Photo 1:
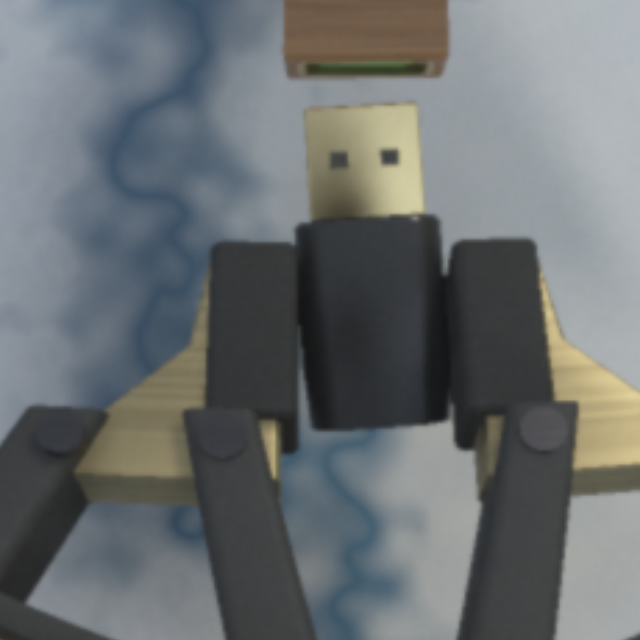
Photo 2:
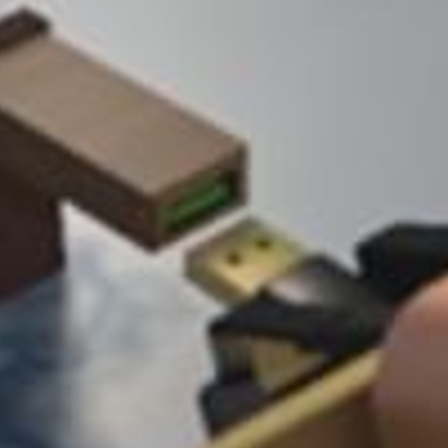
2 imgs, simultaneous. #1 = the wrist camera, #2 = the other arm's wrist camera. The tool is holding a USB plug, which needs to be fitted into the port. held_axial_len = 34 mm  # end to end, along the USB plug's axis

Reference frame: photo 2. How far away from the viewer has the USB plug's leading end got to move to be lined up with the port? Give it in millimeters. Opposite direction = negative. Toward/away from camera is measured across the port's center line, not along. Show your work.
Photo 2: tip at [215, 245], port at [202, 200]
Photo 1: tip at [360, 107], port at [365, 68]
Let g be the gap along the axis, d the offset away from photo 2's camera, and s the offset downward in photo 2
s ≈ 4.0 mm
In photo 2 it looks 4.3 mm out along the axis: 0.78 g + 0.63 d = 4.3
In photo 1 it looks -0.7 mm across the axis (right is positive): 0.68 d - 0.73 s = -0.7
Solving: g = 2.9 mm, d = 3.3 mm
Answer: -3.3

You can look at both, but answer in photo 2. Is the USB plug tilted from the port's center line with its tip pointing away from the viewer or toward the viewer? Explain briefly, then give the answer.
Tip at [215, 245]
10 mm back along its center line: [272, 283]
If it were straight, that would be at [270, 277]
The difference has a component of 5.3 px away from the viewer
At about 4.82 px/mm, that's 5.3 / 4.82 = 1.1 mm
Its back end leans asin(1.1 / 10) = 6° that way, so its tip points toward the viewer
Answer: toward

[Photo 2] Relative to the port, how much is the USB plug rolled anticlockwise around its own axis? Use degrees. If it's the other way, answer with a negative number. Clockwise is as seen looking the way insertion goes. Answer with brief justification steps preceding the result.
Across its tip, its midline runs from [181, 264] to [248, 226]
Matched to the port, that would run from [181, 265] to [249, 225]
So it's rolled about 1° clockwise
Answer: -1

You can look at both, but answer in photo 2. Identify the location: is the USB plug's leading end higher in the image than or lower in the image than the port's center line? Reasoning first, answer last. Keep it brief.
Tip at [215, 245], port at [202, 200]
Gap along the axis ≈ 2.9 mm
Pushed straight in, it lands at [200, 236]
Its miss has a component of 31.8 px toward the bottom of the picture
Scale that way ≈ 7.98 px/mm
Offset = 31.8 / 7.98 = 4.0 mm
Answer: lower

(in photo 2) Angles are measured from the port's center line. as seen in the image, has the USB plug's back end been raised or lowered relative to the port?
it's been lowered.

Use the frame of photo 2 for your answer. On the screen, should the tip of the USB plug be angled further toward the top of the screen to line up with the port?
No
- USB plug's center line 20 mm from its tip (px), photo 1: [372, 294]
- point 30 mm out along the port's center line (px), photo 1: [370, 361]
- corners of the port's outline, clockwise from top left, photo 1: [303, 63], [428, 61], [425, 74], [305, 75]
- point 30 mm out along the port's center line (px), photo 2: [372, 299]
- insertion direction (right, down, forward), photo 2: [-0.61, -0.46, 0.65]
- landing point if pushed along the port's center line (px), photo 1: [359, 80]

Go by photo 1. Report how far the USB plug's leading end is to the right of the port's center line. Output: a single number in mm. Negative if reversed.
-0.7
